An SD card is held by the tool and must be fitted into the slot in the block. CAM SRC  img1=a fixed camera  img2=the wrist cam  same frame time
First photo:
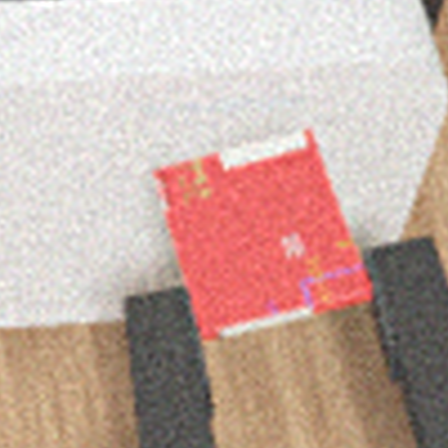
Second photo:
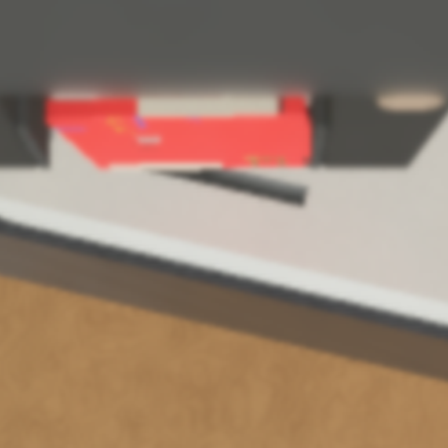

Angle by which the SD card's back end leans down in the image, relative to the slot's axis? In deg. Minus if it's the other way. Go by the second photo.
3.6
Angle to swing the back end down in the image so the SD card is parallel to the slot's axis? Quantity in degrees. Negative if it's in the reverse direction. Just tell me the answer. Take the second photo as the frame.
-3.6
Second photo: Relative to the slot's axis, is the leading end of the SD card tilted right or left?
right
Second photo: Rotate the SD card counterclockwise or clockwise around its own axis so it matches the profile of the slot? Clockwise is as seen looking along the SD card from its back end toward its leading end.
clockwise
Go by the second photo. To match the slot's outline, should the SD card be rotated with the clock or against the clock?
with
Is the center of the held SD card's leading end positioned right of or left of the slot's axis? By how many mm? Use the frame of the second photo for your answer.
0.9 mm right
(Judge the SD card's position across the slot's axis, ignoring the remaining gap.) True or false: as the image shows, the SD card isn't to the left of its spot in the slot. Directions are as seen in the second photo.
True
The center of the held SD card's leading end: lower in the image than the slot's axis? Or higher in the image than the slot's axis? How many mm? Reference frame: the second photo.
0.3 mm lower
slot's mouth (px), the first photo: (226, 106)
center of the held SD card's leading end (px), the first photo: (231, 152)
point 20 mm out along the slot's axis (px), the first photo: (251, 210)
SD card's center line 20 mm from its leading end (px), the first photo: (265, 253)
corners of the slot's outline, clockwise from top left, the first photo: (147, 106), (308, 95), (304, 106), (145, 117)
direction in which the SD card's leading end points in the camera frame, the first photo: [-0.13, -0.80, 0.58]
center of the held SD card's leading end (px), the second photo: (208, 159)
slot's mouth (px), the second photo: (203, 173)
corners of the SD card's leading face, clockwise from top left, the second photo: (100, 151), (317, 148), (317, 167), (100, 169)
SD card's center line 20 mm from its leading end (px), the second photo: (189, 129)
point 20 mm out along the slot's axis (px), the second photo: (196, 134)
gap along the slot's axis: 9.0 mm
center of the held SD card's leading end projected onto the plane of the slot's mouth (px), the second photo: (210, 175)
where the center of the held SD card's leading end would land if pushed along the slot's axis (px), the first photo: (220, 106)
